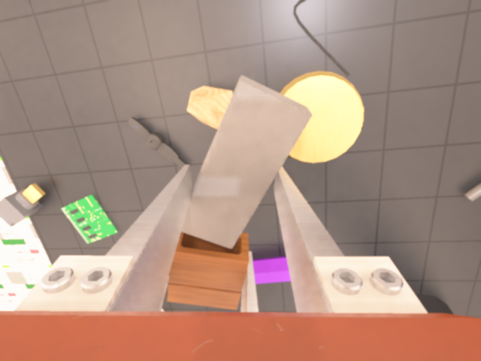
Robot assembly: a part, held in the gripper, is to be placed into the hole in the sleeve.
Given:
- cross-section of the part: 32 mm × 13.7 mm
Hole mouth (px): (212, 241)
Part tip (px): (206, 231)
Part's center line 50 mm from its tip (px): (245, 156)
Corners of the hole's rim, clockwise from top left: (184, 229), (241, 237), (241, 255), (179, 246)
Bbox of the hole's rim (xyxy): [179, 229, 241, 255]
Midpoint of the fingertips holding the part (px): (233, 177)
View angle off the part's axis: 50°
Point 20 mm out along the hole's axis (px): (216, 212)
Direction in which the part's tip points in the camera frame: [-0.41, 0.77, 0.48]
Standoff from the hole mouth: 6 mm
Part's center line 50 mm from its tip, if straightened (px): (218, 146)
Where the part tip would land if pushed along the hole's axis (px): (205, 240)
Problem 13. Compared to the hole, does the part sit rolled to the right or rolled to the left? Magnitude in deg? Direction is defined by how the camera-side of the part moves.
0°
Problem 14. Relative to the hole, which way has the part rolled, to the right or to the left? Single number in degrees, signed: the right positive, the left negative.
0
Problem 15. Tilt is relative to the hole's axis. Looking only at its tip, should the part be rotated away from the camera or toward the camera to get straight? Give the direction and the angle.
Toward the camera, 3°
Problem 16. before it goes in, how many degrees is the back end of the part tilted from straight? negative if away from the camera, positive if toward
+3°
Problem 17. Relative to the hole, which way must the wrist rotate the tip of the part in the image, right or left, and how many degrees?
Right, 15 degrees
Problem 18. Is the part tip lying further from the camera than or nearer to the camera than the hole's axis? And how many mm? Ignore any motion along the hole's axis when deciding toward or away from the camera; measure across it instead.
Further, 1 mm
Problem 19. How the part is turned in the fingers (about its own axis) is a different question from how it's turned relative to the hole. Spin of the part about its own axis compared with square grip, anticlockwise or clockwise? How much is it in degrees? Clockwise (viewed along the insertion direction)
Clockwise, 1°
